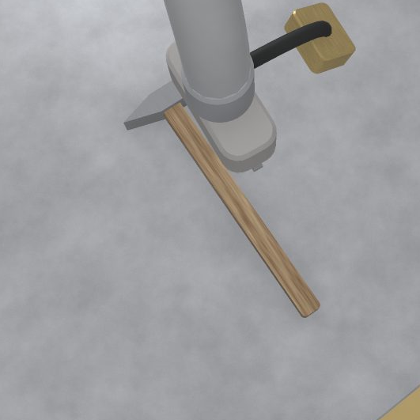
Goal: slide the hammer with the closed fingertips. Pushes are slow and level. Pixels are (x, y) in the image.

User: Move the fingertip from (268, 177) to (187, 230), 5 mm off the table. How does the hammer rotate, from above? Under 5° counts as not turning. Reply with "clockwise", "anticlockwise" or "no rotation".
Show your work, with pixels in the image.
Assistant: In the image, it goes mostly left.
The center of mass is at (179, 116).
The push's line passes below the center of mass.
Pushing left, below the center of mass, turns it clockwise.
Answer: clockwise
